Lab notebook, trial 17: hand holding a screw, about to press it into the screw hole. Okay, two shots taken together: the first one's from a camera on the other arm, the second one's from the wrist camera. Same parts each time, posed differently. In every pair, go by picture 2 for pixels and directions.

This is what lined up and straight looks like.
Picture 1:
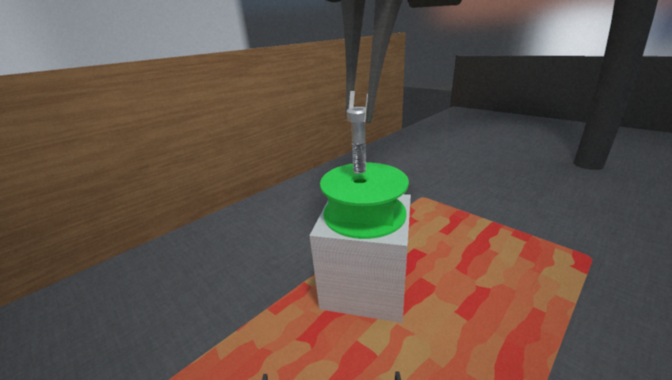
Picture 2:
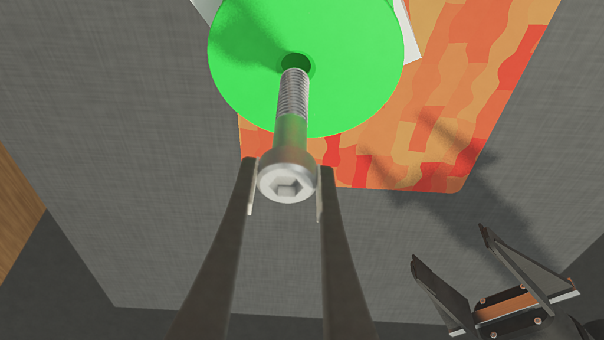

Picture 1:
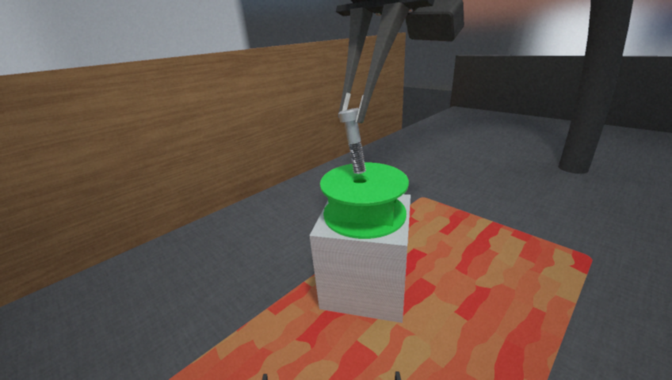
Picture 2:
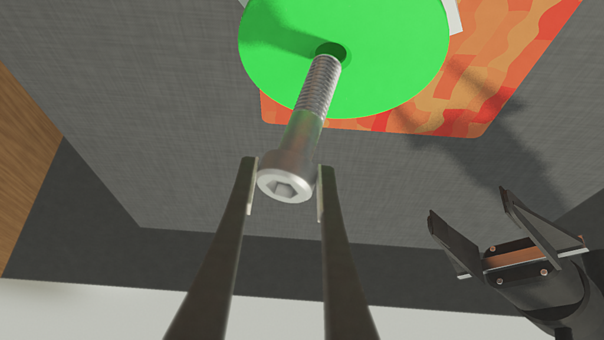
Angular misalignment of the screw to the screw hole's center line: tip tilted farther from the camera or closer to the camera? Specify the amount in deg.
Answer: 2.5 degrees farther
